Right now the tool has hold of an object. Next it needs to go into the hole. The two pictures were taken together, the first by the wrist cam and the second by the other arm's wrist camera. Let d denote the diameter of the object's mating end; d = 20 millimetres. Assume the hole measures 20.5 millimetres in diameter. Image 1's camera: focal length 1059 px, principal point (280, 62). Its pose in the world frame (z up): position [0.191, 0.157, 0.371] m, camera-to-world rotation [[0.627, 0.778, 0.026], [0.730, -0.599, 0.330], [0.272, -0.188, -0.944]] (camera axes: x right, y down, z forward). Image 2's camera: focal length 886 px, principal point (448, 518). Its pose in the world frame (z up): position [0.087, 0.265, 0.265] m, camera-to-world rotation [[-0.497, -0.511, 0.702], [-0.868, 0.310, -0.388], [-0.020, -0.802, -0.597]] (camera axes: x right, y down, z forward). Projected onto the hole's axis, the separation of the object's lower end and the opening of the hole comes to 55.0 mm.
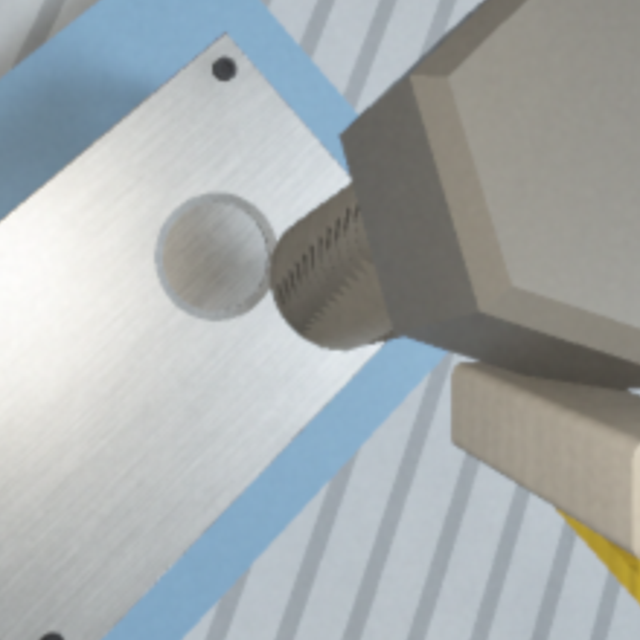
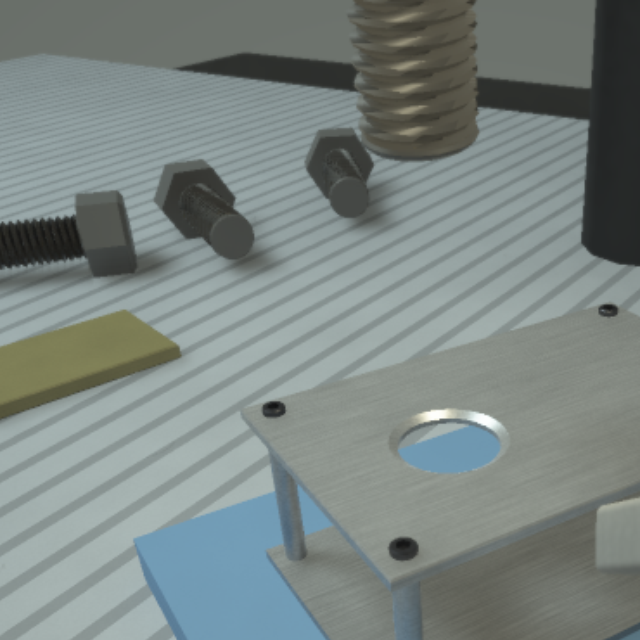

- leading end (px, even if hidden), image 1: (335, 279)
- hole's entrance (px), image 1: (217, 255)
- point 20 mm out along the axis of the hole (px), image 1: (243, 254)
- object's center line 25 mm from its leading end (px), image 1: (401, 249)
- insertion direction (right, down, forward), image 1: [-0.27, 0.19, 0.94]
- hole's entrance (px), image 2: (449, 439)
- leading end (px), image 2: (419, 138)
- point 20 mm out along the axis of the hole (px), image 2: (447, 346)
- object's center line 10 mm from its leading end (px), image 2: (415, 74)
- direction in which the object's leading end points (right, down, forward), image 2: [0.04, 0.71, 0.70]
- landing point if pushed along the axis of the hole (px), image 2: (430, 427)
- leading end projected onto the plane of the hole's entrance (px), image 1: (241, 277)
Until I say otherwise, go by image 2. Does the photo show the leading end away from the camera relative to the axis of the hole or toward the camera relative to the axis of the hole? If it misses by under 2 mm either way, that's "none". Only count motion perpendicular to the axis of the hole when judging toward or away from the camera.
away
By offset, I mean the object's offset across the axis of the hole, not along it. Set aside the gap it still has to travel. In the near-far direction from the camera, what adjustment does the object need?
Move it nearer the camera.
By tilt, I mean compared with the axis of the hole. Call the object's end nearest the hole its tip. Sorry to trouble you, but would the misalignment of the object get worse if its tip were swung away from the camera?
Yes
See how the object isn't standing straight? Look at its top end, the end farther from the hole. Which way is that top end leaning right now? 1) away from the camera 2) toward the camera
2
